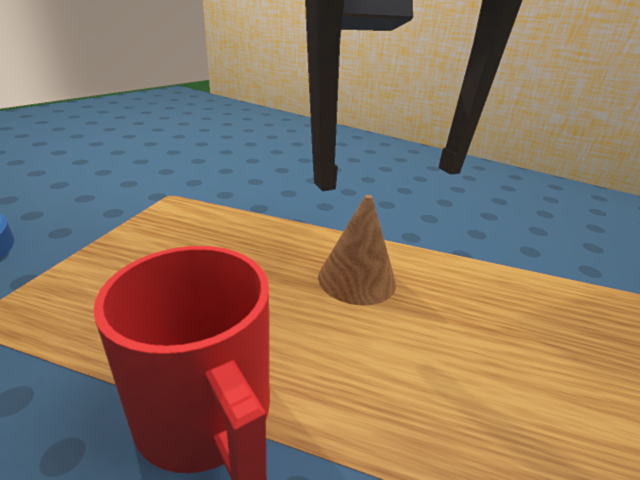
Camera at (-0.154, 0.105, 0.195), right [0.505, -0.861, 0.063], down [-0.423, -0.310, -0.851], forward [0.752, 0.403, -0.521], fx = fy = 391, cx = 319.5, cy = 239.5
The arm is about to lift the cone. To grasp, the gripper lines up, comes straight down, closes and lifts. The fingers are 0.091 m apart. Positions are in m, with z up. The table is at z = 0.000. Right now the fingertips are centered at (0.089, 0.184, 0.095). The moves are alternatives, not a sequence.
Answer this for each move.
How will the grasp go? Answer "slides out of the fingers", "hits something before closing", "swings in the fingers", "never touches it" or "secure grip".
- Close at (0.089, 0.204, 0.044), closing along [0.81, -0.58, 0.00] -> secure grip
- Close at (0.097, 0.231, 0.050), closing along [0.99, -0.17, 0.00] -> never touches it
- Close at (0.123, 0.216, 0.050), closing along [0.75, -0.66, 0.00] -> never touches it
